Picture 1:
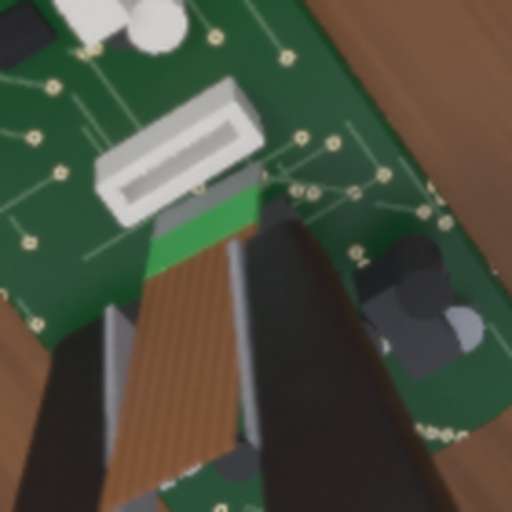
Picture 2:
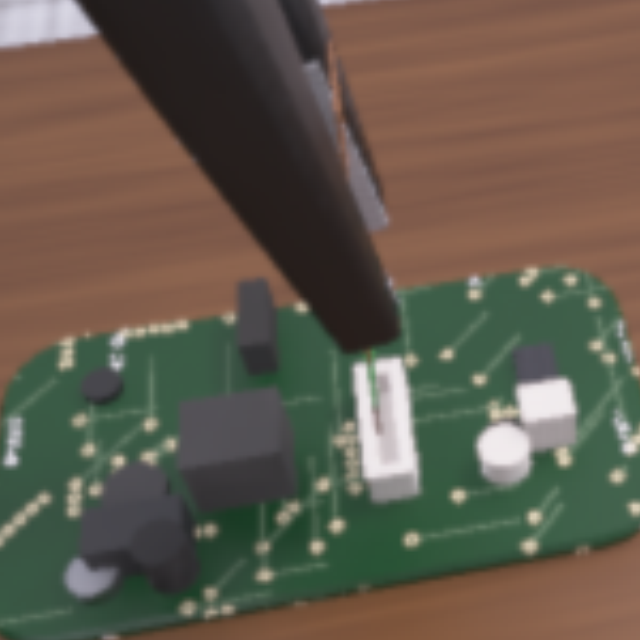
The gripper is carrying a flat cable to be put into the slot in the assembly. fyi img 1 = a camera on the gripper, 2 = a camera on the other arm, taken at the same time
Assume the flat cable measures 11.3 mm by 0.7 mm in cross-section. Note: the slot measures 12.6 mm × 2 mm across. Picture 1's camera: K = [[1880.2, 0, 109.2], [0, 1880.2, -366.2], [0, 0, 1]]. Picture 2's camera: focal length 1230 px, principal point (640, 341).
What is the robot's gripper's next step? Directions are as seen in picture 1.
Swing the flat cable's tail end 8 deg right, pivoting on its tip. Shift the flat cable 2.5 mm left and 1.3 mm farther from the camera. Then slide it straight in.
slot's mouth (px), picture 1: (179, 165)
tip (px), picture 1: (210, 191)
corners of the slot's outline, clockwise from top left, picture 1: (118, 191), (229, 122), (241, 138), (130, 207)
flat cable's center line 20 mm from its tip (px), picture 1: (191, 320)
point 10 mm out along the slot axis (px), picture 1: (185, 220)
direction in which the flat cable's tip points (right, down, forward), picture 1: [0.13, -0.23, 0.96]
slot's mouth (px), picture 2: (383, 416)
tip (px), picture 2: (374, 395)
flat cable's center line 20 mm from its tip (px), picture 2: (355, 250)
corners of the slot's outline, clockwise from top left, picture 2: (370, 374), (387, 371), (397, 460), (379, 463)
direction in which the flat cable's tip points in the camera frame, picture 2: [-0.06, 0.73, 0.68]
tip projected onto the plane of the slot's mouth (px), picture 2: (385, 436)
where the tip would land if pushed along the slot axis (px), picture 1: (205, 150)
